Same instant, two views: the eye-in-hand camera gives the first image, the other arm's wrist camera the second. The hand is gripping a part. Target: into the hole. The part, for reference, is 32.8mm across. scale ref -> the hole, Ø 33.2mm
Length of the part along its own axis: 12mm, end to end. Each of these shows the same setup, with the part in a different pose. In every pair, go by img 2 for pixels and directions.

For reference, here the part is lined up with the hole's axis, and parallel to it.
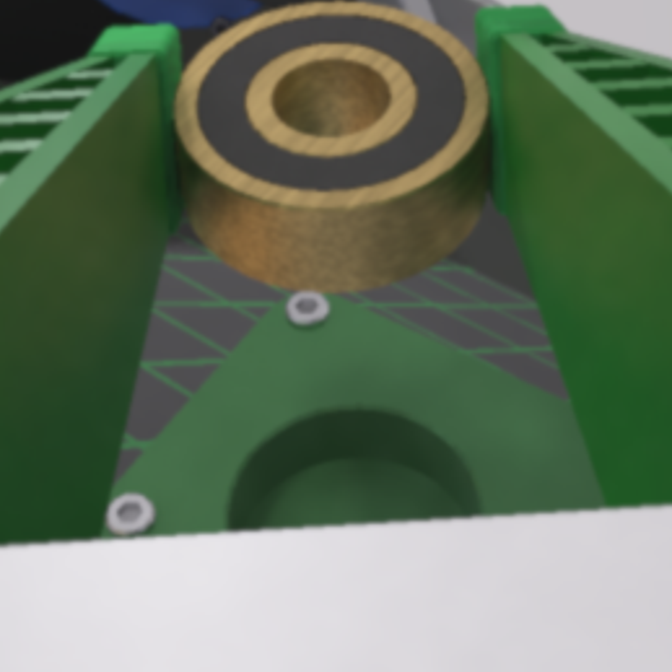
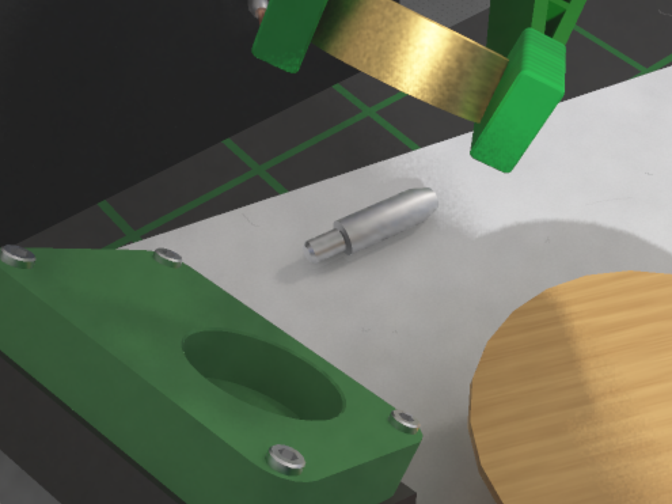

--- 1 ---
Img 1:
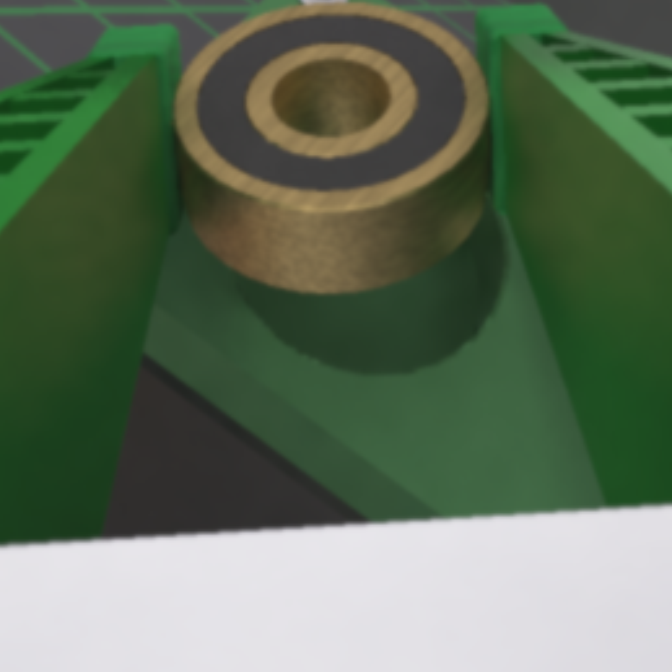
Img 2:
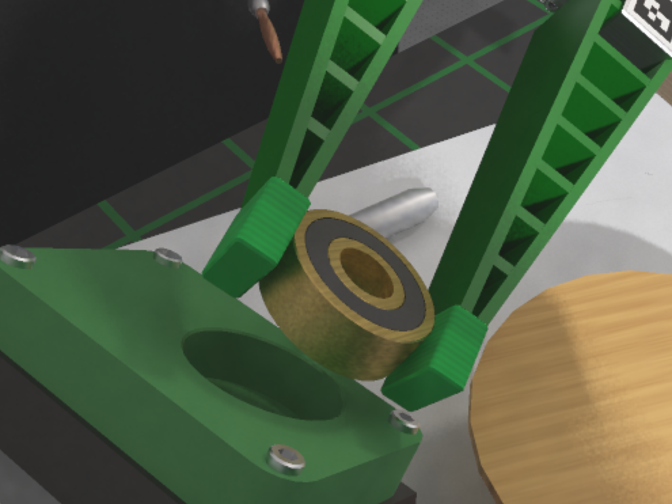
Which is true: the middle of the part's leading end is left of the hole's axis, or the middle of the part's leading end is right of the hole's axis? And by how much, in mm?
Right, 6.8 mm
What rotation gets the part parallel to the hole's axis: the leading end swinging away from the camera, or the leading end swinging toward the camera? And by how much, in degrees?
Toward, 16°
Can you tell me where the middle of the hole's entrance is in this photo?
[265, 371]
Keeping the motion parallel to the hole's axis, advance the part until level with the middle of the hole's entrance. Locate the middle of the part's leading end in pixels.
[299, 382]

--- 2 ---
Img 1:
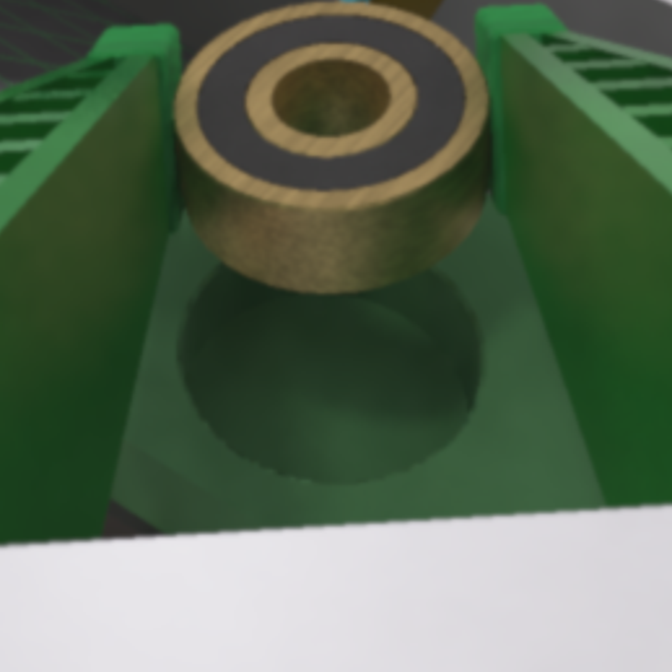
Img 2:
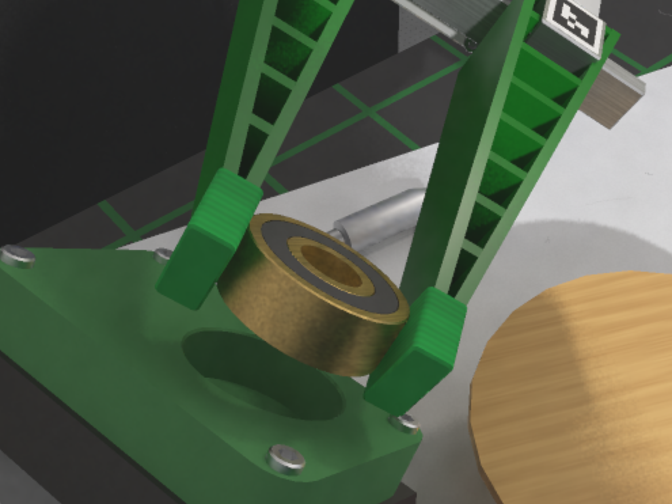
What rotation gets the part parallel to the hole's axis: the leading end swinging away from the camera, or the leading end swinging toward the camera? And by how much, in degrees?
Toward, 3°
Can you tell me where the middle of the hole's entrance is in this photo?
[265, 371]
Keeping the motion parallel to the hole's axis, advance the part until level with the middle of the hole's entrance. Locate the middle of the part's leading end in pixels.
[264, 394]

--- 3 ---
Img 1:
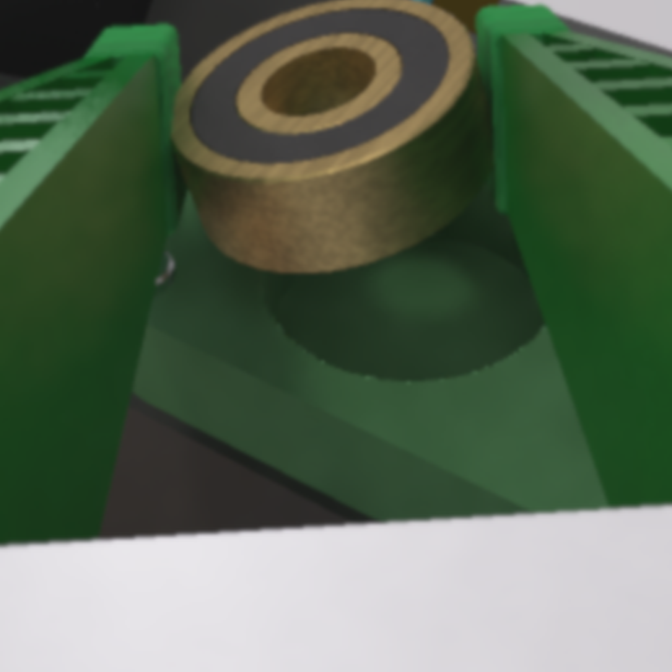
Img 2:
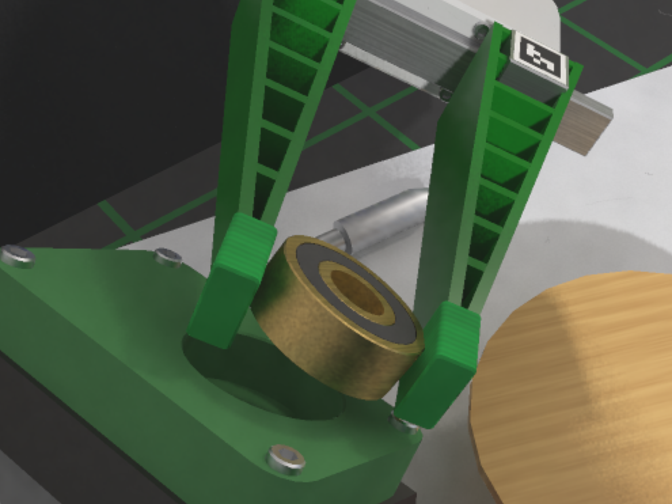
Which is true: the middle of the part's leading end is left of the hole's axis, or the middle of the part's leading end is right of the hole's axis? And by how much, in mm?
Right, 6.9 mm
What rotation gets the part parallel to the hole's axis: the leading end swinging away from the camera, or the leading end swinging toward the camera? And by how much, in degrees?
Toward, 4°
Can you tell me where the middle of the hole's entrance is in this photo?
[265, 371]
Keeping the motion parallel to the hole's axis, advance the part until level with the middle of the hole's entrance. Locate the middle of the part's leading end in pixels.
[297, 389]

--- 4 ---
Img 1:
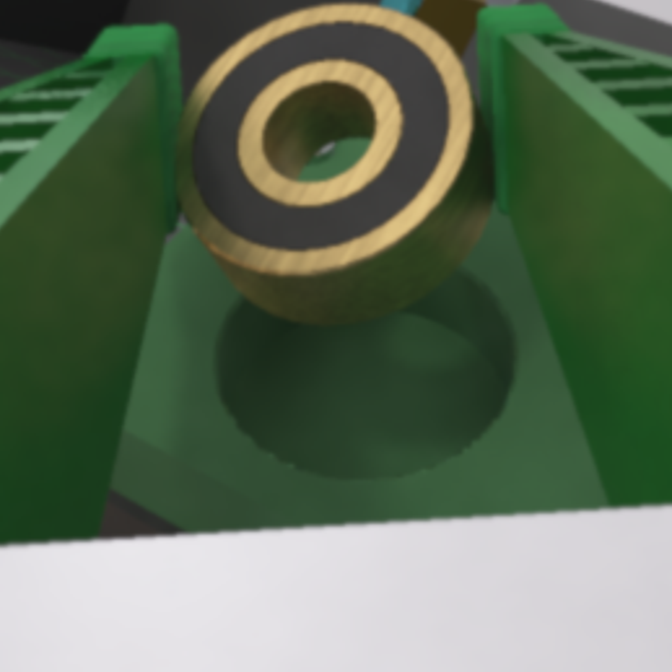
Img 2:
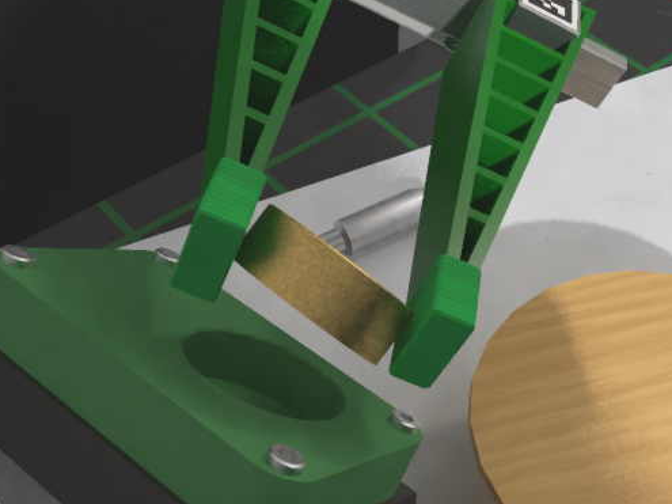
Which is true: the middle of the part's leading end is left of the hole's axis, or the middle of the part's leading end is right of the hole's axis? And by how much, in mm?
Right, 1.8 mm
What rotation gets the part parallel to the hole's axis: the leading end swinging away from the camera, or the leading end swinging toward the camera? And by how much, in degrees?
Away, 16°
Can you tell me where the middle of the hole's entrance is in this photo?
[265, 371]
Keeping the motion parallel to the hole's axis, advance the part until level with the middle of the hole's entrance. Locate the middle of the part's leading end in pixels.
[267, 391]

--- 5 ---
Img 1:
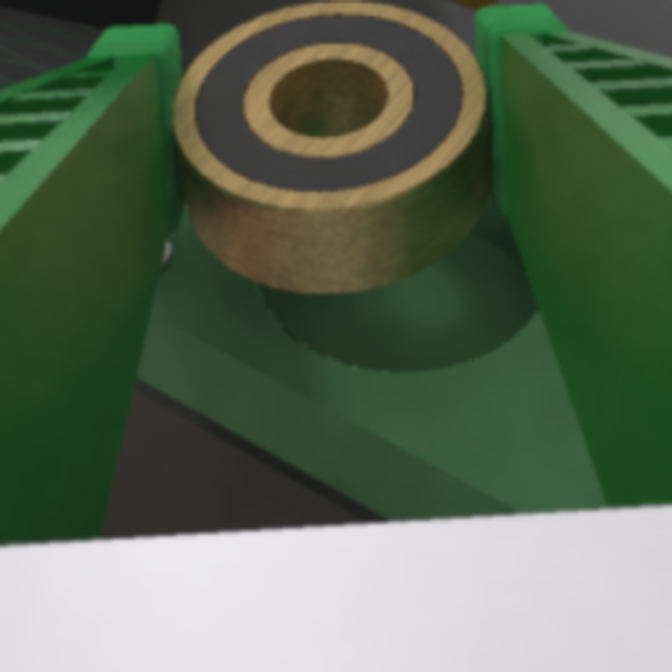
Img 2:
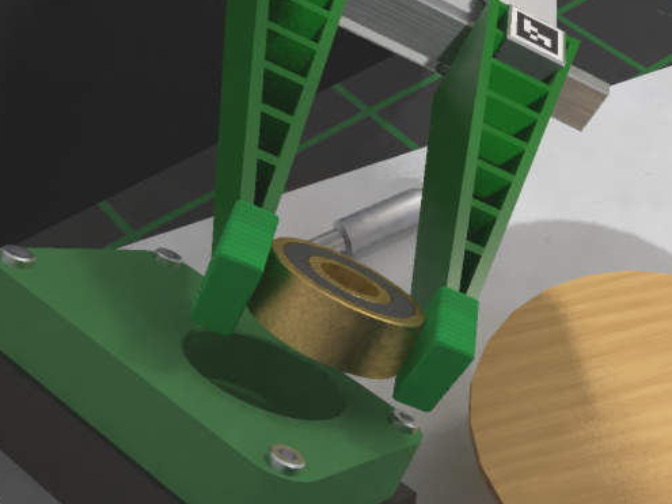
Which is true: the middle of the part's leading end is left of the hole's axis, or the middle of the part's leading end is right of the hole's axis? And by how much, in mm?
Right, 6.8 mm
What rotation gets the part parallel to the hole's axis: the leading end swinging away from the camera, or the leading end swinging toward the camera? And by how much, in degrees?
0°
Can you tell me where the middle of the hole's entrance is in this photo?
[265, 371]
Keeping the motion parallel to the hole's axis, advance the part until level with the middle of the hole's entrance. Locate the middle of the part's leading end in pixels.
[298, 384]
